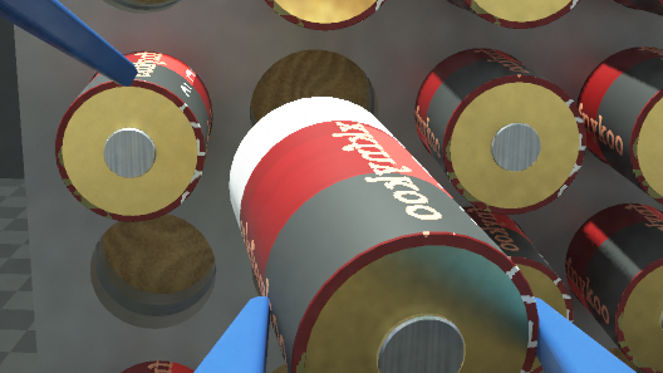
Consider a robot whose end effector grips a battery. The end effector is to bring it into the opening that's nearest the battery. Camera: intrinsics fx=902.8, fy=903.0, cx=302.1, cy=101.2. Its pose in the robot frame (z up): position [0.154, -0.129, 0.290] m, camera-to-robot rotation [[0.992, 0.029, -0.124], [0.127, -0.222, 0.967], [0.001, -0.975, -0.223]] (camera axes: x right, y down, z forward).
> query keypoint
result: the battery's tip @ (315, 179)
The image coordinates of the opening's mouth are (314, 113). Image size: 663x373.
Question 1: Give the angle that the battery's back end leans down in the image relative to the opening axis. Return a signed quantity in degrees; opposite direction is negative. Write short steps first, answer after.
Tip at (315, 179)
50 mm back along its center line: (393, 309)
If it were straight, that would be at (341, 292)
The difference has a component of 20.7 px down in the image
At about 6.75 px/mm, that's 20.7 / 6.75 = 3.1 mm
Its back end leans asin(3.1 / 50) = 4° that way, so its tip points up in the image
=> 4

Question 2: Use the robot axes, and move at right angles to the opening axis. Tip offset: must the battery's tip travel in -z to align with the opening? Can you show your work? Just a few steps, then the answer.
Move right ≈ 4.3 mm, along [0.98, 0.18, 0.00]
Move down in the image ≈ 2.8 mm, along [0.00, 0.00, -1.00]
z: 4.3 × 0.0 + 2.8 × -1.0 = -2.8 mm
=> yes

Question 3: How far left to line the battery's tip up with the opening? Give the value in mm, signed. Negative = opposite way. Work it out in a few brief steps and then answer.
Tip at (315, 179), opening at (314, 113)
Gap along the axis ≈ 64.9 mm
Pushed straight in, it lands at (297, 103)
Its miss has a component of 16.6 px left
Scale that way ≈ 3.83 px/mm
Offset = 16.6 / 3.83 = 4.3 mm
=> -4.3

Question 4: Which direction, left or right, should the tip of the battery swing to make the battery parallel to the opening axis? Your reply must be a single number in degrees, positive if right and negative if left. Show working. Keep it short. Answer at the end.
Tip at (315, 179)
50 mm back along its center line: (393, 309)
If it were straight, that would be at (341, 292)
The difference has a component of 53.6 px right
At about 7.26 px/mm, that's 53.6 / 7.26 = 7.4 mm
Its back end leans asin(7.4 / 50) = 9° that way, so its tip points left
=> 9

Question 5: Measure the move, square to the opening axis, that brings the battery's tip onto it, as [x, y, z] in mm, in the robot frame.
[4.3, 0.8, -2.8]

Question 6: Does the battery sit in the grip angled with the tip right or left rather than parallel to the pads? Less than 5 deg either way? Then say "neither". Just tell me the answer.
left

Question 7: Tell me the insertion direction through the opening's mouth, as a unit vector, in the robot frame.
[-0.18, 0.98, 0.00]

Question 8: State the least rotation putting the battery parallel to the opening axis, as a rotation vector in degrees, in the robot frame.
[-3, -1, -9]

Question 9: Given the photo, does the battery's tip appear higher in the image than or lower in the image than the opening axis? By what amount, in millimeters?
higher, 2.8 mm

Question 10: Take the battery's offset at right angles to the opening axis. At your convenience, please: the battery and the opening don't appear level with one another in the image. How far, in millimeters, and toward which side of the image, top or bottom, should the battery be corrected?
Toward the bottom, 2.8 mm
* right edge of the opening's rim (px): (378, 112)
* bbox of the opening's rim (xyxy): [250, 49, 377, 174]
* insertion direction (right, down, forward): [-0.06, -0.22, 0.97]
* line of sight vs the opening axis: 14 deg
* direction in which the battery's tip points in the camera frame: [-0.20, -0.28, 0.94]
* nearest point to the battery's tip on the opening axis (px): (337, 193)
